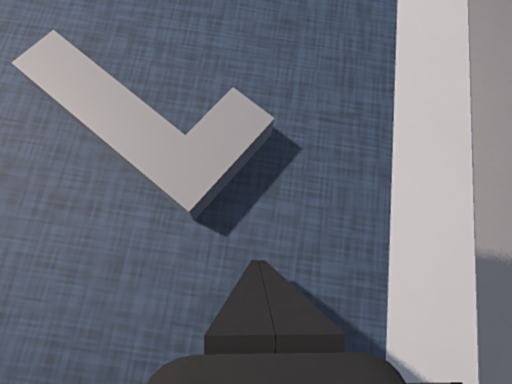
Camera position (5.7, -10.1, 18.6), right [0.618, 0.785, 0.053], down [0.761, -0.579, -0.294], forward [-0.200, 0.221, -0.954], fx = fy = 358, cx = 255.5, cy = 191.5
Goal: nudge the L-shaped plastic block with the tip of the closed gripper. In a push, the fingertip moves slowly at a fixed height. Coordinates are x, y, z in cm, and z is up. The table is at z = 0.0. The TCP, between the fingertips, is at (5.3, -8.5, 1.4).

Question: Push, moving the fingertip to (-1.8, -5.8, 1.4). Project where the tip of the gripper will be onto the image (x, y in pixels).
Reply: (215, 133)

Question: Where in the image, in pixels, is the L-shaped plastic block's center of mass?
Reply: (147, 126)

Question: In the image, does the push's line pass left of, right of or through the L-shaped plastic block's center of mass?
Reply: Right of it

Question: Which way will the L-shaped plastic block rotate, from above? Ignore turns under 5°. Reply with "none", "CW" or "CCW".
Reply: CCW
